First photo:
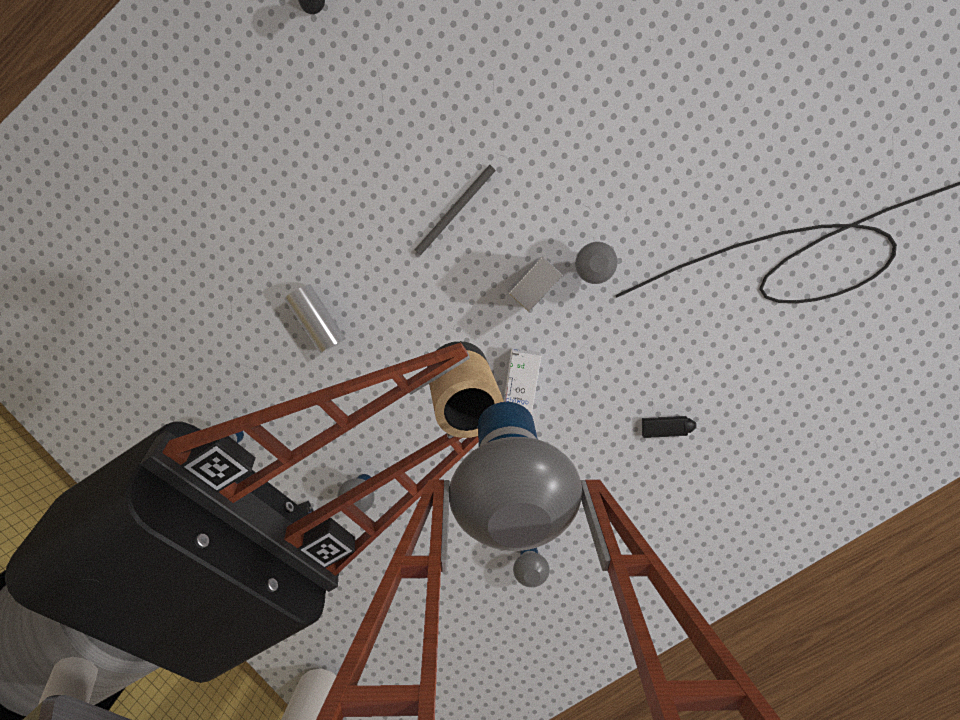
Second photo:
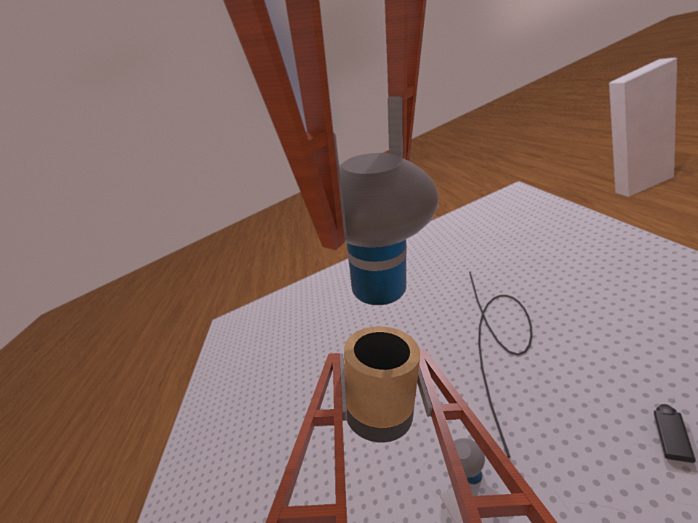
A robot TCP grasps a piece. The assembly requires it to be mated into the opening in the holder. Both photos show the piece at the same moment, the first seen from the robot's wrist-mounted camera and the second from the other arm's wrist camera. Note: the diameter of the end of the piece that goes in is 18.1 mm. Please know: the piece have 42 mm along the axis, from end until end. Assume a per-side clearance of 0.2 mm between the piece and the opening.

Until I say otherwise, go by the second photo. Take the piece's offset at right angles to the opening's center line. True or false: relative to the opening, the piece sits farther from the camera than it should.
True
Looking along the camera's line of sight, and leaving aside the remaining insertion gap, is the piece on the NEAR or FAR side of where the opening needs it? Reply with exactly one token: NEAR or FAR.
FAR
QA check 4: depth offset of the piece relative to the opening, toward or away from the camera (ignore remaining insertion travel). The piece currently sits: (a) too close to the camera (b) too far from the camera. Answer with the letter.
b
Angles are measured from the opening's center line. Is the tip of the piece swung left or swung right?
It's swung right.
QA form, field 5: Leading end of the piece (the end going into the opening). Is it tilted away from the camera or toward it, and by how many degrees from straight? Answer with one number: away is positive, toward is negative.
8°
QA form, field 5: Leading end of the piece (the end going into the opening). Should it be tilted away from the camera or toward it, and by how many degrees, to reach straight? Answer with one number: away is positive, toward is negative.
-8°
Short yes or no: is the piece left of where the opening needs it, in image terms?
Yes
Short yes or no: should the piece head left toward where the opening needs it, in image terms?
No
